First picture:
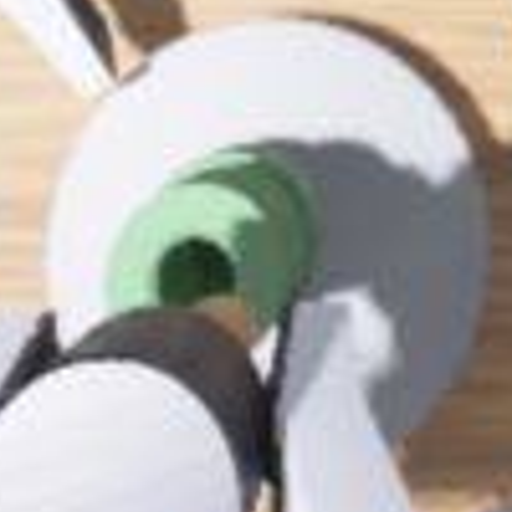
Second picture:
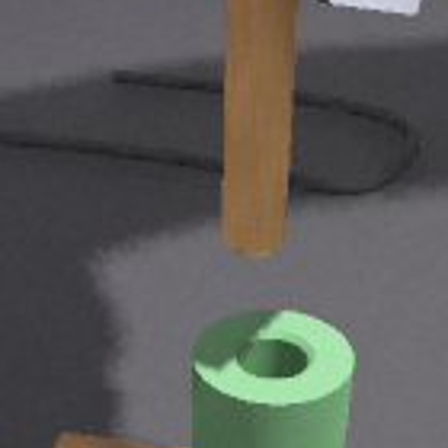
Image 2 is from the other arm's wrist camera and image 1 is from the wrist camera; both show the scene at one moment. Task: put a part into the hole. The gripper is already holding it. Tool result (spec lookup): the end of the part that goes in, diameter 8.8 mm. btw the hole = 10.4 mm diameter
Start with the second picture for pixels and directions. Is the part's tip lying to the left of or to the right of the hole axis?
Left
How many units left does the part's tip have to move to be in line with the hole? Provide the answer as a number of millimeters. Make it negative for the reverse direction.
-3.5
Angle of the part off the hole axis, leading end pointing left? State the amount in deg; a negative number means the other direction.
0
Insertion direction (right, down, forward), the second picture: [0.00, 0.83, 0.55]
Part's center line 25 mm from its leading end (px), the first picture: (188, 382)
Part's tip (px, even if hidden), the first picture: (221, 333)
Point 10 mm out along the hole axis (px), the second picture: (276, 295)
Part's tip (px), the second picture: (253, 247)
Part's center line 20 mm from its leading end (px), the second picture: (258, 111)
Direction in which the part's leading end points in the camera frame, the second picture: [0.00, 0.83, 0.55]
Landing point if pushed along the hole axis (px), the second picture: (249, 330)
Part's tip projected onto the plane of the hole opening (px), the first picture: (236, 311)
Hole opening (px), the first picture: (193, 280)
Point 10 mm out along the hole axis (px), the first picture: (181, 293)
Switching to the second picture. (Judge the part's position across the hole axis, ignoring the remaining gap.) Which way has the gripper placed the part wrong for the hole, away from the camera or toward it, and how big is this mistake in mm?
Away from the camera, 5.7 mm.
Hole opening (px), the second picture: (272, 353)
